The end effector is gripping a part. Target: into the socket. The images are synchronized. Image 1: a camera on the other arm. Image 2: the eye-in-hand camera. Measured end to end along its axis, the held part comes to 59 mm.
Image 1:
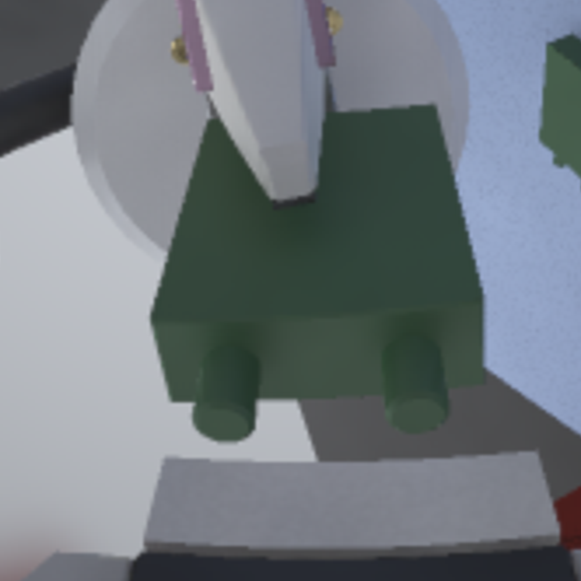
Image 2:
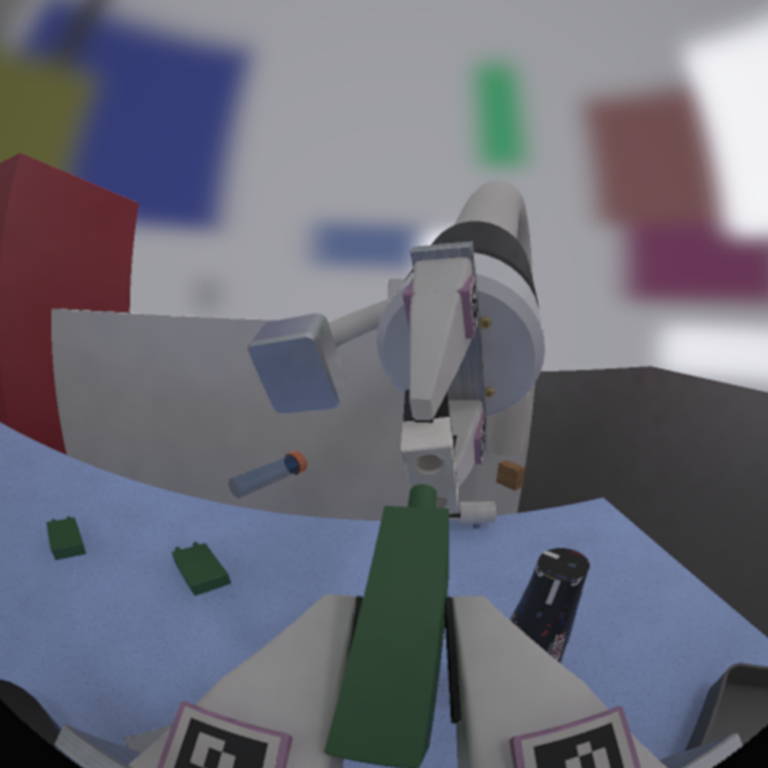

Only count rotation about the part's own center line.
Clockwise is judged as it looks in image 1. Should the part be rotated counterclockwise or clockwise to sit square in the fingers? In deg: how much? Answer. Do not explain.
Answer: Counterclockwise, 5.7 degrees
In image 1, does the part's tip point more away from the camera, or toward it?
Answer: Toward
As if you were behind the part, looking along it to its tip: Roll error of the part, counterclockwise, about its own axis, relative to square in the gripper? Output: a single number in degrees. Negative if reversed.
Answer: 5.7
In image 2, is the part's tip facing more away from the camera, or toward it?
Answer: Away
